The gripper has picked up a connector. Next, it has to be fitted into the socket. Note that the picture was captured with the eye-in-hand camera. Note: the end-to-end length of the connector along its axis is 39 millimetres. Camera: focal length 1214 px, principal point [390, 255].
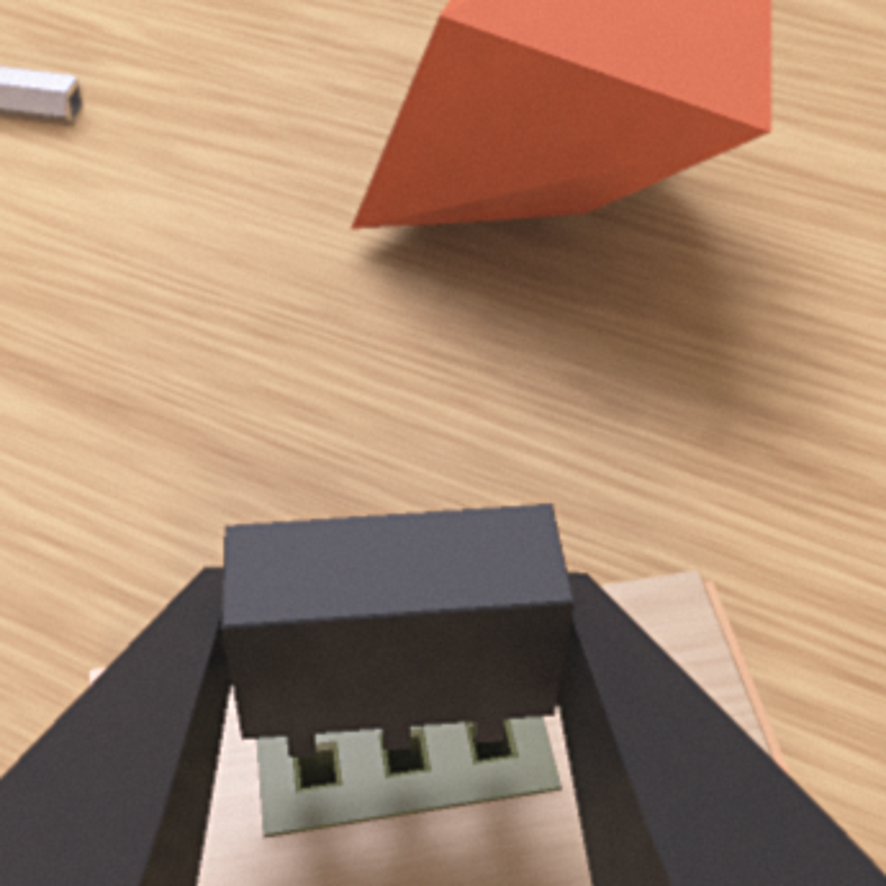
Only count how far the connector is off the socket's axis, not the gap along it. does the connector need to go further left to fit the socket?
no
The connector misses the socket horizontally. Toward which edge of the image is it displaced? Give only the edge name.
left
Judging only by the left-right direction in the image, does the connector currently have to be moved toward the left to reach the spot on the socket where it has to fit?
No
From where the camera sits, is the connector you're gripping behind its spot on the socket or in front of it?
In front
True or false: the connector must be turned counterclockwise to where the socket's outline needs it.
True
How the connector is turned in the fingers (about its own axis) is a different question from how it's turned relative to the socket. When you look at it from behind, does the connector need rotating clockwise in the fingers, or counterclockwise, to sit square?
clockwise
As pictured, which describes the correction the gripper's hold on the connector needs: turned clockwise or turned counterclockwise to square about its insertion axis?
It needs to be turned clockwise.
